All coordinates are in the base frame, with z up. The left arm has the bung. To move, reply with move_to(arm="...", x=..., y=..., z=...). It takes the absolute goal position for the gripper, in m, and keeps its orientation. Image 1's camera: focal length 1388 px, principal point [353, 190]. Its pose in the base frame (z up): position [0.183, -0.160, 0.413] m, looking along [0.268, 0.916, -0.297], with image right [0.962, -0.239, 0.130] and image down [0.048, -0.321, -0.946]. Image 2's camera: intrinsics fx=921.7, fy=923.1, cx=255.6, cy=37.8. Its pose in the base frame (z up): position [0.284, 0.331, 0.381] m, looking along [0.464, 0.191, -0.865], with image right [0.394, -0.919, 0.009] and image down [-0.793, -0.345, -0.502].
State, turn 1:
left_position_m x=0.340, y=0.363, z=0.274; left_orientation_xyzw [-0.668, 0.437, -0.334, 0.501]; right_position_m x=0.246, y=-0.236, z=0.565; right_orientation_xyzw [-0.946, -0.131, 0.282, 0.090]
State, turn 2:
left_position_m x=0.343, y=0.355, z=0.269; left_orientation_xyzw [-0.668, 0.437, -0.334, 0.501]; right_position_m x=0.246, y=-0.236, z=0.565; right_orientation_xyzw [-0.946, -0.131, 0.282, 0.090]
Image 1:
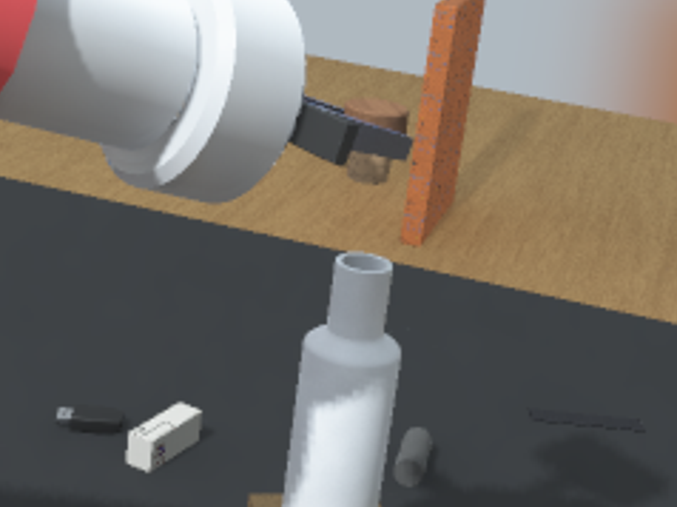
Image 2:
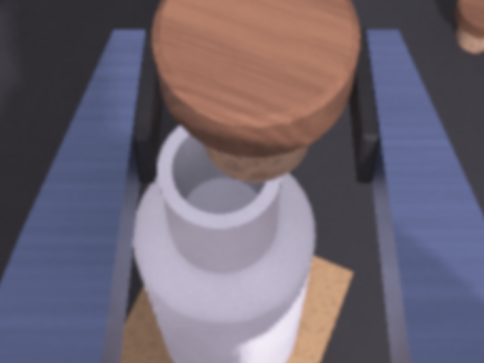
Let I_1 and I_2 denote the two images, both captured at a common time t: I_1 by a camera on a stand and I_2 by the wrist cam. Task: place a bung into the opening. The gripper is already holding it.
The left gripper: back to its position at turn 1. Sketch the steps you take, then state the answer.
Now at x=0.343, y=0.355, z=0.269
Move by x=-0.003, y=0.008, z=0.005
x: 0.343 - 0.003 = 0.340
y: 0.355 + 0.008 = 0.363
z: 0.269 + 0.005 = 0.274
=> move_to(arm="left", x=0.340, y=0.363, z=0.274)
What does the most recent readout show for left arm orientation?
[-0.668, 0.437, -0.334, 0.501]
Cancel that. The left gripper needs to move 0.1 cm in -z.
move_to(arm="left", x=0.343, y=0.355, z=0.268)
